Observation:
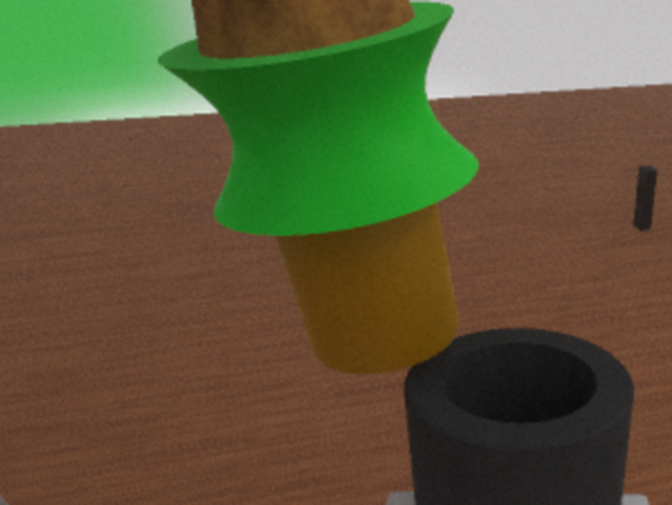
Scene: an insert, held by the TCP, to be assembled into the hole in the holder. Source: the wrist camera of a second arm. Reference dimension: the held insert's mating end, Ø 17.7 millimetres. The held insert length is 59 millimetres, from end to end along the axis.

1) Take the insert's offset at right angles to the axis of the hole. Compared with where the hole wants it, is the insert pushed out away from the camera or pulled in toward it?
Pushed out
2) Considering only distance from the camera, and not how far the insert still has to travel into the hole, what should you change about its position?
Move it closer to the camera
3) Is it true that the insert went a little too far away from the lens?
Yes
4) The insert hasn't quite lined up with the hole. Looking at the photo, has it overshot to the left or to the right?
It has overshot to the left.
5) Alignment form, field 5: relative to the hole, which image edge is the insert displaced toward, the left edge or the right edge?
Left edge
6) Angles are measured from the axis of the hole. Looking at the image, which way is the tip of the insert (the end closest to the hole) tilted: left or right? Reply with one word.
right
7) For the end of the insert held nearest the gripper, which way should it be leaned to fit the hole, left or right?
right
